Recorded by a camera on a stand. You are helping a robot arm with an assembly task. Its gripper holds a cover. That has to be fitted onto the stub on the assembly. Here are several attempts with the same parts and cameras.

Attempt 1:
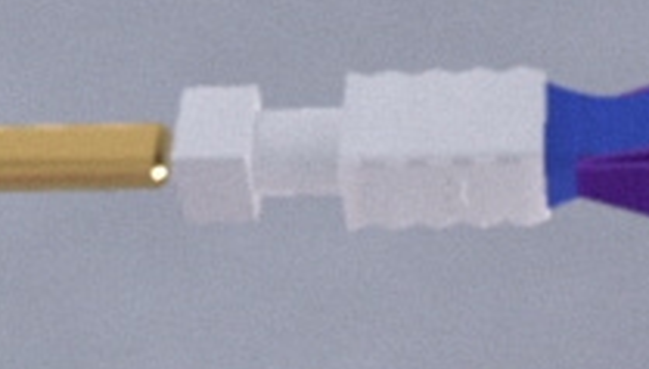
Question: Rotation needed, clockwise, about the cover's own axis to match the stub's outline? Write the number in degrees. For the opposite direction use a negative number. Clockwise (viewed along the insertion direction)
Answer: 0

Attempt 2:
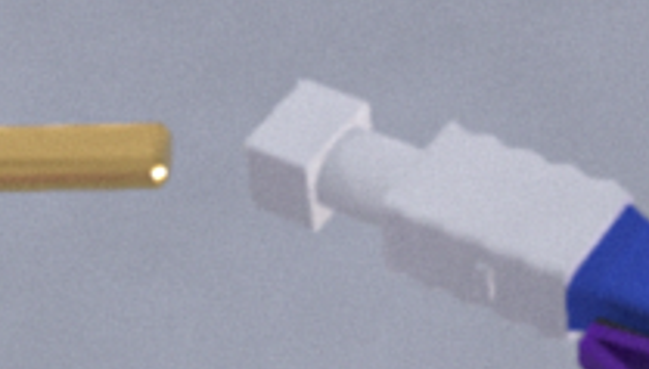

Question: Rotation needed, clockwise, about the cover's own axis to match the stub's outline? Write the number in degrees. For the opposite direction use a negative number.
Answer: 0

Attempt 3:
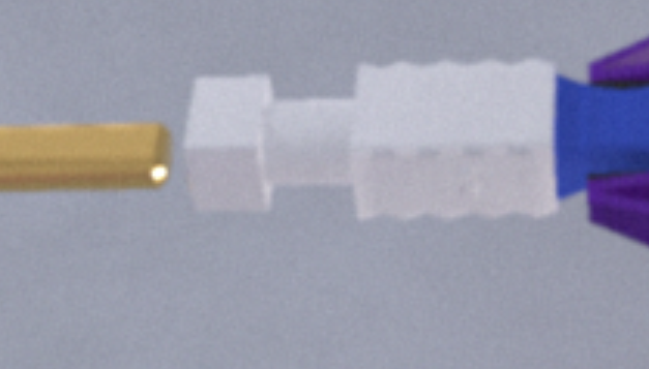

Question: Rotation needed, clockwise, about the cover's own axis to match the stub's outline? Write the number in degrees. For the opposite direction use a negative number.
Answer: 0

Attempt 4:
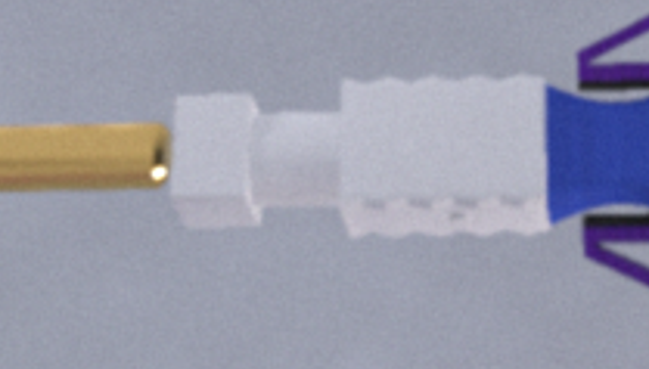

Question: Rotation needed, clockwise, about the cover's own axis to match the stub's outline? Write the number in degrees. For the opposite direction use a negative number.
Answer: 27

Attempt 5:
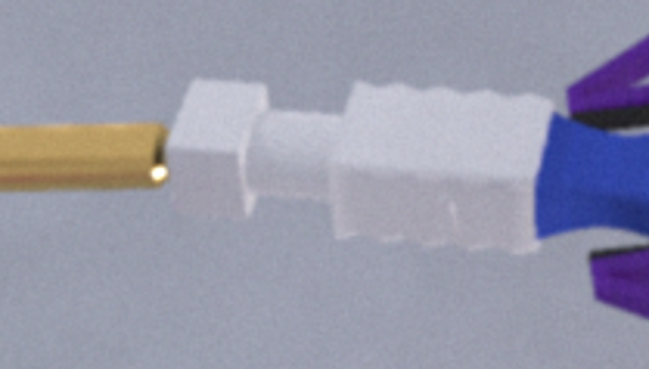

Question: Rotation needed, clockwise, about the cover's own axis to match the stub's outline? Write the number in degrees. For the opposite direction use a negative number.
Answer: -2
